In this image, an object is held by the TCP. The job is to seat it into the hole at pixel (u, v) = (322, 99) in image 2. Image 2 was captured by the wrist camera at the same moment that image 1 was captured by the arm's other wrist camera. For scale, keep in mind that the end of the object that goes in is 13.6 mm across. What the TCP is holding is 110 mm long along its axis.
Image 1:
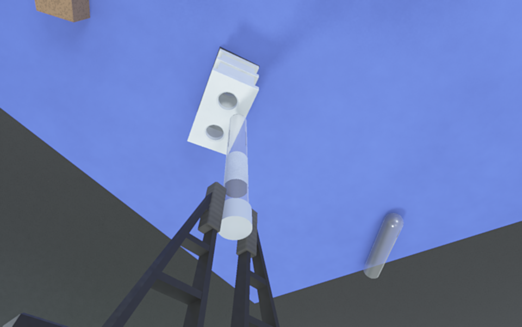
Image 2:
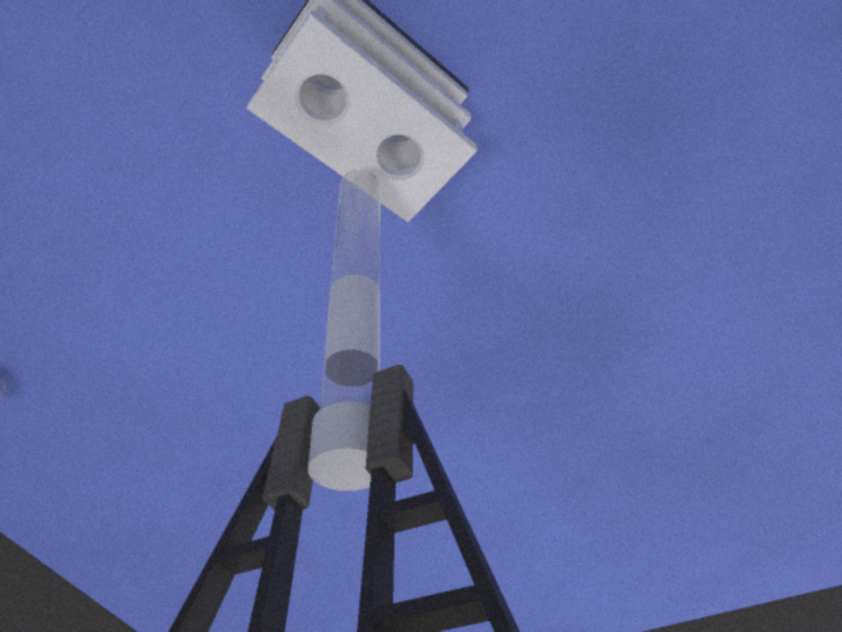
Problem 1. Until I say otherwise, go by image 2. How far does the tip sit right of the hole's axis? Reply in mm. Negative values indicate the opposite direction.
17
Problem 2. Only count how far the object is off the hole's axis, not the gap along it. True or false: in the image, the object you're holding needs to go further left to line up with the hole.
True
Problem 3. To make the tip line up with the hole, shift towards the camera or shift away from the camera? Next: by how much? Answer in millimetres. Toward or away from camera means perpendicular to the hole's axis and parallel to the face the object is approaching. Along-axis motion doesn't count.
Towards, 22 mm
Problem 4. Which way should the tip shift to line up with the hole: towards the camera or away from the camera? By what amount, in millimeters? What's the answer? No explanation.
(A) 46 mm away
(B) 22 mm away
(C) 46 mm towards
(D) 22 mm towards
D
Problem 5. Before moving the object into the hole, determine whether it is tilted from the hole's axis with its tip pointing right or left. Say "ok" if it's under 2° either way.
Left
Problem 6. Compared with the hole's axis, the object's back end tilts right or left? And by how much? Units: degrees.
Right, 3°
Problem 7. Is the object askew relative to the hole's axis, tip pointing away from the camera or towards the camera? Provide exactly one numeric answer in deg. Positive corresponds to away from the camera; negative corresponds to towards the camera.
-3
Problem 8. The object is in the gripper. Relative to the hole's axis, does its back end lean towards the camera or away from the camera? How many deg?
Away, 3°
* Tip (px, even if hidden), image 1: (237, 121)
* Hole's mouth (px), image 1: (214, 133)
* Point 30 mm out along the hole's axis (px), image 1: (209, 154)
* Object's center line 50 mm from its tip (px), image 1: (236, 156)
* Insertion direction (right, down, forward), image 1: [-0.02, -0.61, 0.79]
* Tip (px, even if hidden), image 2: (359, 185)
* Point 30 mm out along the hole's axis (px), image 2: (310, 140)
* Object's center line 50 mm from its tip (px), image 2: (355, 283)
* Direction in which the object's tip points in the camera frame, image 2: [-0.05, -0.69, 0.72]
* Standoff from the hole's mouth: 11 mm
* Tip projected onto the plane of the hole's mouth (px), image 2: (361, 170)
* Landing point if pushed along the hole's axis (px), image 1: (238, 114)
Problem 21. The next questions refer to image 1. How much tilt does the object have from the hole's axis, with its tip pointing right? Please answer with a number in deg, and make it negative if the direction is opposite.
-2
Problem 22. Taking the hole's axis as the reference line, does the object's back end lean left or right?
Right
